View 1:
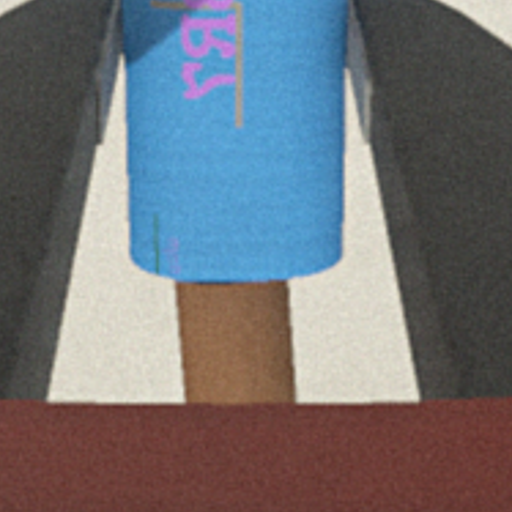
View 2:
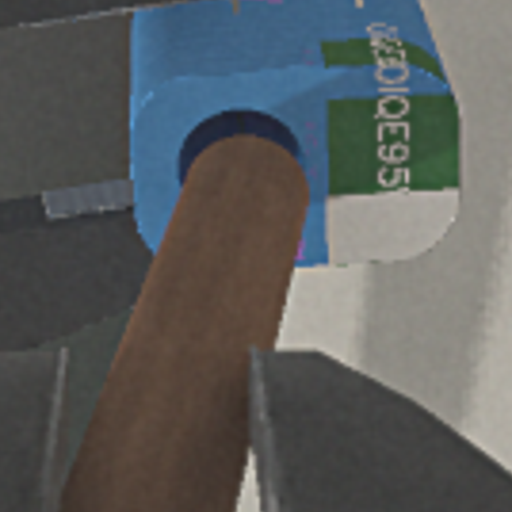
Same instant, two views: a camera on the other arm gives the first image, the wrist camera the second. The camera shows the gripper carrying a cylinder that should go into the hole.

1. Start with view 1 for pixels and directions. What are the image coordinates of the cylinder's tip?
[230, 270]

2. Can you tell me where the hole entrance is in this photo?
[243, 241]

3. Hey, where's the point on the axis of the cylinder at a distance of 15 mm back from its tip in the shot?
[240, 389]

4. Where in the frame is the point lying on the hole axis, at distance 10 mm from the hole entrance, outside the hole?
[243, 318]

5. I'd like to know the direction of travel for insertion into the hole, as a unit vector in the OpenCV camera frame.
[0.00, -0.98, -0.19]

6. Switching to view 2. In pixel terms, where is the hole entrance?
[240, 166]

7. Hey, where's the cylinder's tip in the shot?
[247, 194]

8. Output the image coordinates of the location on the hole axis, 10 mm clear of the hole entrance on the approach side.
[244, 207]

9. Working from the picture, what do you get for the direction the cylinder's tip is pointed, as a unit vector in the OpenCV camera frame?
[0.18, -0.46, 0.87]

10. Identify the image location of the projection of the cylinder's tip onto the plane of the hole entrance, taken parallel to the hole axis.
[245, 178]

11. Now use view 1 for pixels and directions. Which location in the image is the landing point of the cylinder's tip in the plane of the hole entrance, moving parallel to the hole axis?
[230, 240]

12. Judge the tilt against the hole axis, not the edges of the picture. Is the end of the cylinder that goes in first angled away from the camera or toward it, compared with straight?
away

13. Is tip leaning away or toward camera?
away

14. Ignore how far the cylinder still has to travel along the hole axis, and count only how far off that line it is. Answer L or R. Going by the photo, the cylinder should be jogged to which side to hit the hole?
R

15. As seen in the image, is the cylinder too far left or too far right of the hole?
Too far left

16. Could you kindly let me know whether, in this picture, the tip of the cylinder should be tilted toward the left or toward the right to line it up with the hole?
The tip should be tilted toward the right.

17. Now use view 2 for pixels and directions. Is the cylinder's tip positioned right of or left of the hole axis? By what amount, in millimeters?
Right, 0.4 mm
